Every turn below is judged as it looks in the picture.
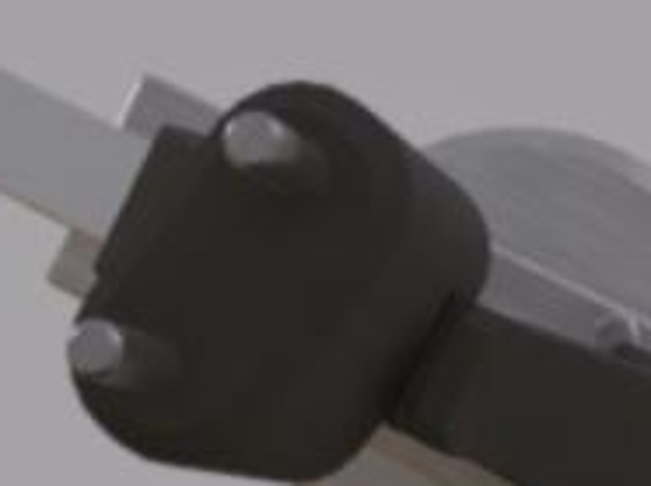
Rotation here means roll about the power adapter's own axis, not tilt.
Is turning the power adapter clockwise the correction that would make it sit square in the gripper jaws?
no
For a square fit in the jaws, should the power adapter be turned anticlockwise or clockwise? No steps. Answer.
anticlockwise
